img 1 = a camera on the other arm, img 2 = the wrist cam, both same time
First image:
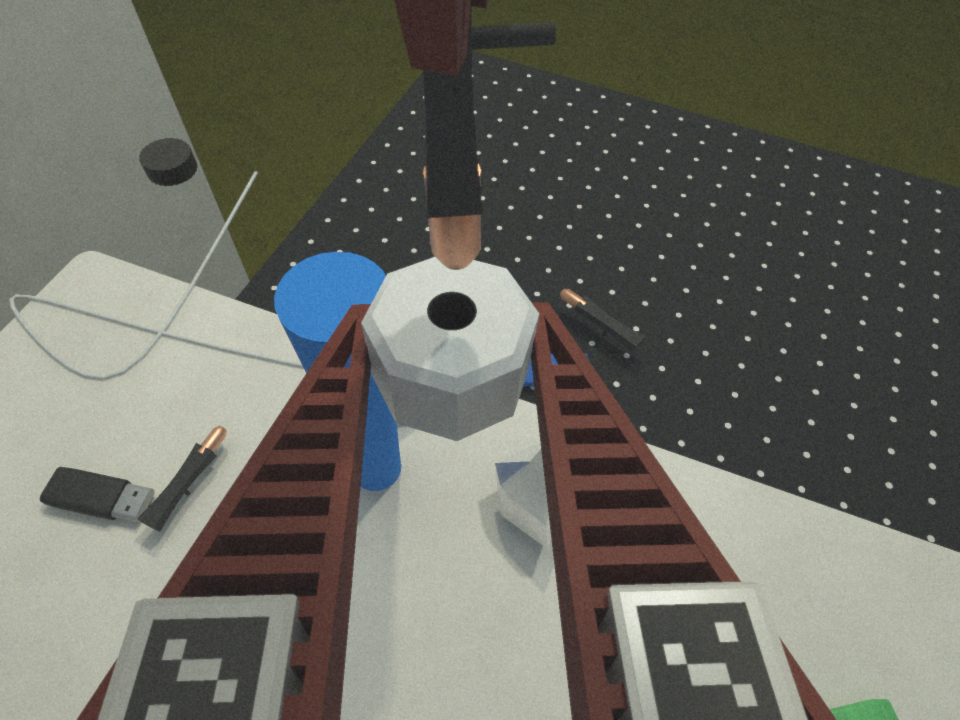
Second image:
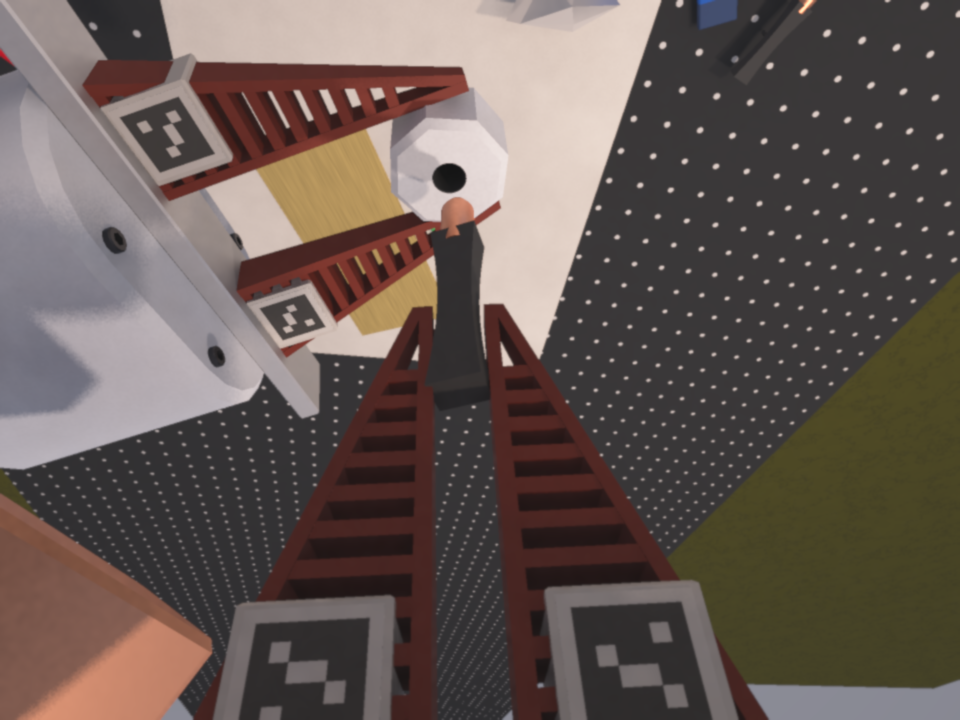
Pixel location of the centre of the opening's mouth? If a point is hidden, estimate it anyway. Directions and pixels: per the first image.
[451, 310]
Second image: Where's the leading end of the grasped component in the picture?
[457, 206]
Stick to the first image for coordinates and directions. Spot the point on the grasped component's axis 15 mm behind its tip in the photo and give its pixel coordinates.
[451, 168]
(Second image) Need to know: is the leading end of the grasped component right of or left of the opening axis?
Right
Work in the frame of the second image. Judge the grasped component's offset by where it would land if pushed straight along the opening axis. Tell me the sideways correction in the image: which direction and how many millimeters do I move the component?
Left, 1 mm
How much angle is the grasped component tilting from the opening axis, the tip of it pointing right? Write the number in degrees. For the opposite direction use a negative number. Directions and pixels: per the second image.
1
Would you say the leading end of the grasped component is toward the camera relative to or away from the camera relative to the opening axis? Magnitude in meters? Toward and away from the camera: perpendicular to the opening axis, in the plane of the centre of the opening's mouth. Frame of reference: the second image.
0.000 m
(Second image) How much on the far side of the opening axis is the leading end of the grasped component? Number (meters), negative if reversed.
0.000
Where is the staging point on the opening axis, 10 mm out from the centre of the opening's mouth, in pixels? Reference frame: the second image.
[450, 205]
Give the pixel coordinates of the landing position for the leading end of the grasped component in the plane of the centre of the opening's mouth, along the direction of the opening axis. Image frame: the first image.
[456, 303]
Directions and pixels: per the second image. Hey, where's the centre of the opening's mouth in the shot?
[449, 178]
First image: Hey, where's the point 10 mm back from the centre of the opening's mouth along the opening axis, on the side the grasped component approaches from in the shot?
[451, 264]
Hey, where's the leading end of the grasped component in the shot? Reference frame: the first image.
[456, 258]
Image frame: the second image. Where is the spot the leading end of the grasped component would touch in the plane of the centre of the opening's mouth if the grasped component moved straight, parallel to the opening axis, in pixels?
[456, 179]
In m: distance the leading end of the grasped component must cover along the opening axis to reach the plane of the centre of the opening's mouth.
0.010 m
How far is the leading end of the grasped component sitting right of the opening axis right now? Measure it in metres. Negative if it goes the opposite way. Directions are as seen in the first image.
0.001
